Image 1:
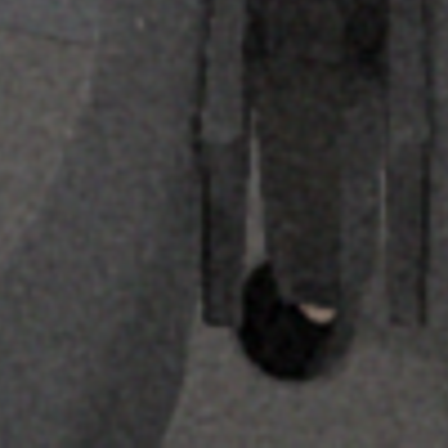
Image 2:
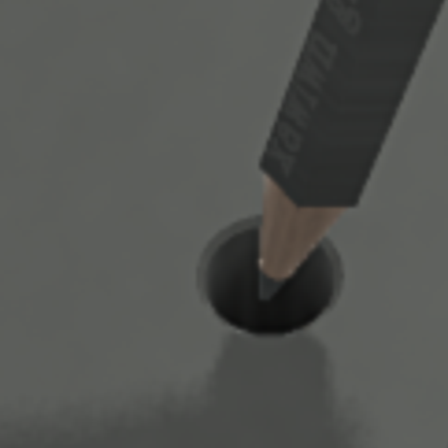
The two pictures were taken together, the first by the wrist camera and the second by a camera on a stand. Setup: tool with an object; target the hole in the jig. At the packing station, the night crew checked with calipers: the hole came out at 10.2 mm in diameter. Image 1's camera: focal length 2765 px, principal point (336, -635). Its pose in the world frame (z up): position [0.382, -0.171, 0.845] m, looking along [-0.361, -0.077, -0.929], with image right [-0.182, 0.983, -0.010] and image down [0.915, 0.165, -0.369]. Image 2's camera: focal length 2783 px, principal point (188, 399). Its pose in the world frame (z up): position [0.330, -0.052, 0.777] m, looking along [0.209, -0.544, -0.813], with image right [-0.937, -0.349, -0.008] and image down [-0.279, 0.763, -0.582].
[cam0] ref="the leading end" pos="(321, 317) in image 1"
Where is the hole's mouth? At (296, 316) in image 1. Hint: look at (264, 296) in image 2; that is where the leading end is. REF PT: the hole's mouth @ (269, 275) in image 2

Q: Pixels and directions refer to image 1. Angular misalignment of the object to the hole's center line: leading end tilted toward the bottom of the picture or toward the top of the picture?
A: Down

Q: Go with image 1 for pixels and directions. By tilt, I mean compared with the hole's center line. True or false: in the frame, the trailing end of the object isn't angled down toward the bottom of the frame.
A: True
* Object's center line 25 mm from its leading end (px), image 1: (320, 225)
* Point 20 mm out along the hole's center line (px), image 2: (265, 124)
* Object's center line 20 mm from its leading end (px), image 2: (327, 138)
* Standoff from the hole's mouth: 0.3 mm
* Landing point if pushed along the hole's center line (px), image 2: (264, 297)
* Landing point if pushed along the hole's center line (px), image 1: (321, 317)
